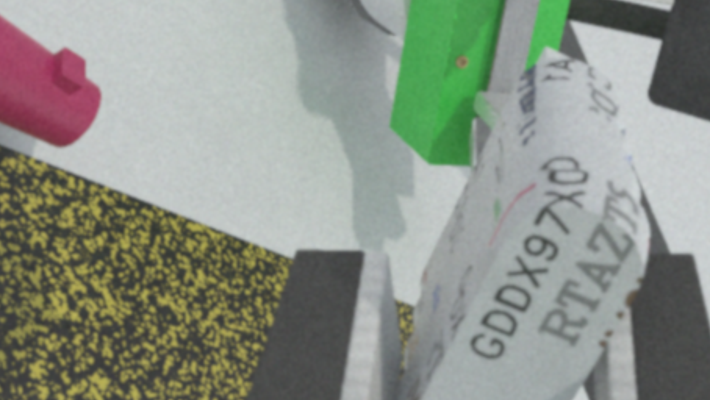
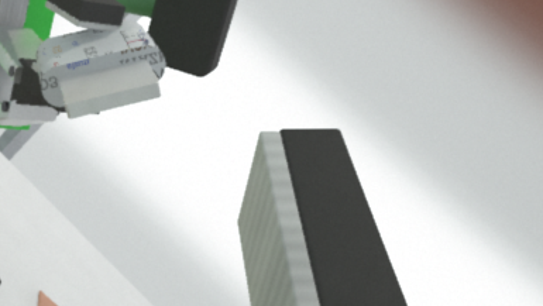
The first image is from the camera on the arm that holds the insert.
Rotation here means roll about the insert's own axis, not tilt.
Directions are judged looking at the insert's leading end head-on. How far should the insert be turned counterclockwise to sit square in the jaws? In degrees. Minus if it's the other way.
-25
